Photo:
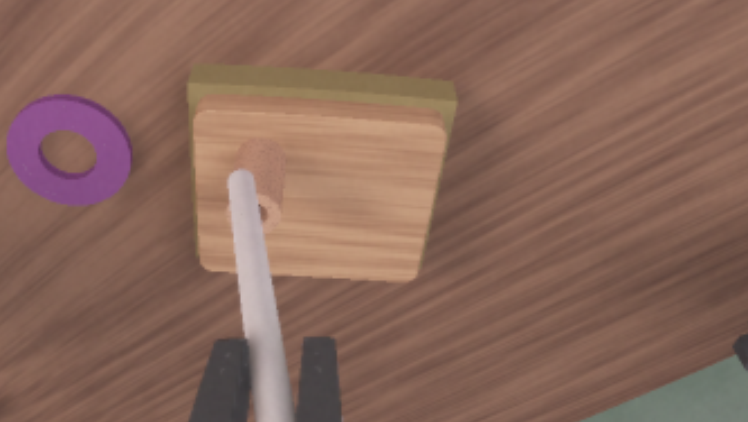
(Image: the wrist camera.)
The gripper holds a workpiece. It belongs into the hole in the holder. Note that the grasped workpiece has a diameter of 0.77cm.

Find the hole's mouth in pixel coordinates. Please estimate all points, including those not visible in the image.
(253, 214)
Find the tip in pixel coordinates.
(241, 181)
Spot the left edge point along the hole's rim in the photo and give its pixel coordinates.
(238, 212)
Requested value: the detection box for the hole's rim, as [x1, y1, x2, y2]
[238, 203, 268, 225]
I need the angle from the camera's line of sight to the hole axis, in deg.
40°
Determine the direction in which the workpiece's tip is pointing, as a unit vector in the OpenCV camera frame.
[-0.20, -0.63, 0.75]
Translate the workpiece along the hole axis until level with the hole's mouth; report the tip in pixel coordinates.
(243, 164)
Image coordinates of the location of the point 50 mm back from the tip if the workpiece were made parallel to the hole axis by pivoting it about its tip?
(222, 306)
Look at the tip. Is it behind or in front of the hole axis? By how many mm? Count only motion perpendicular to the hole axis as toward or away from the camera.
in front, 19 mm
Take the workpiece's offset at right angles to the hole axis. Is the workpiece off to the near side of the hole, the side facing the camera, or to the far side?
near
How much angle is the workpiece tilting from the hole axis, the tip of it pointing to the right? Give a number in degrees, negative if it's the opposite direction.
-7
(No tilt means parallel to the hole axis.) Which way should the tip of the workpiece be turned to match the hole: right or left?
Right
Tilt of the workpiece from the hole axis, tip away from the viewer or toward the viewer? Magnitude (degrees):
away, 13°
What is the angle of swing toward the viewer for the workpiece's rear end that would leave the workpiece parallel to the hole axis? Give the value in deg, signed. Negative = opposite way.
-13
